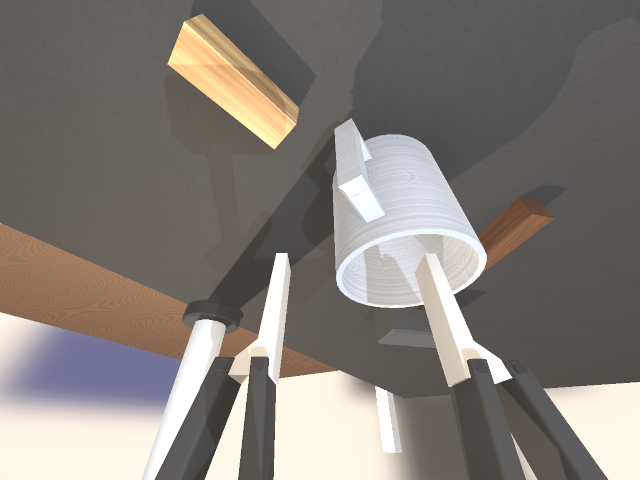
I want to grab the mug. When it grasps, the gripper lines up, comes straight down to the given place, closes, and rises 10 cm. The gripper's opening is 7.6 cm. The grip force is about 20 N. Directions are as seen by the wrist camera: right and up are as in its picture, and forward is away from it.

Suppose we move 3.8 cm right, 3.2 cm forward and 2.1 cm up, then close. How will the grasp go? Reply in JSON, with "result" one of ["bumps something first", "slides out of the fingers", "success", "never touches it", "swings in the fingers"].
{"result": "bumps something first"}
